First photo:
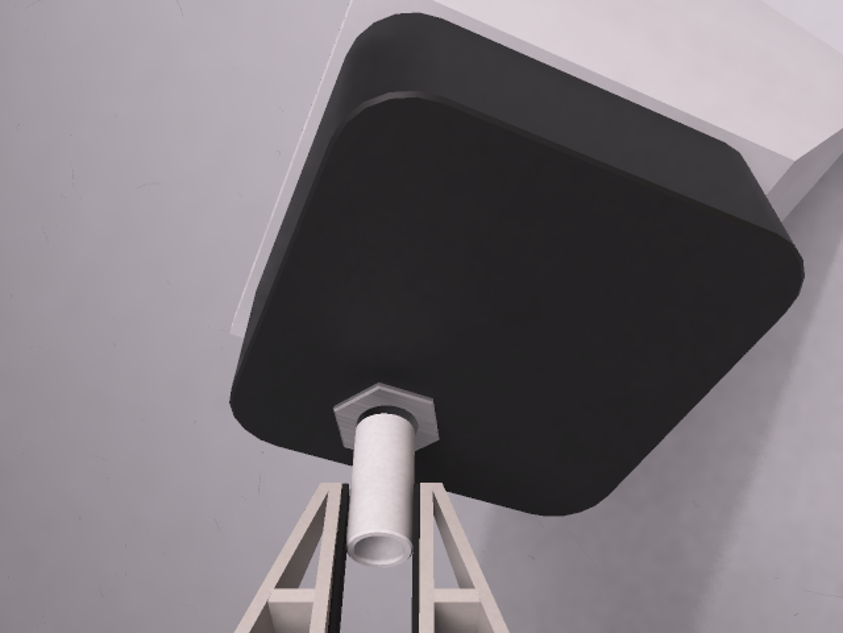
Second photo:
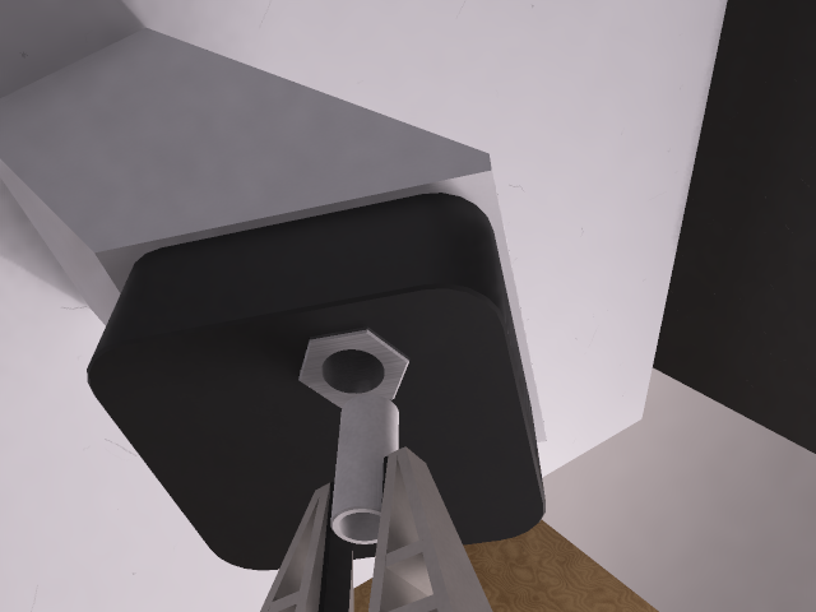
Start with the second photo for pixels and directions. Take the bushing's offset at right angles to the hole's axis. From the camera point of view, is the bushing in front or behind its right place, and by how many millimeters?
Behind, 4.1 mm
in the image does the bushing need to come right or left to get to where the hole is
left
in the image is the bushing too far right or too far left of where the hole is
too far right
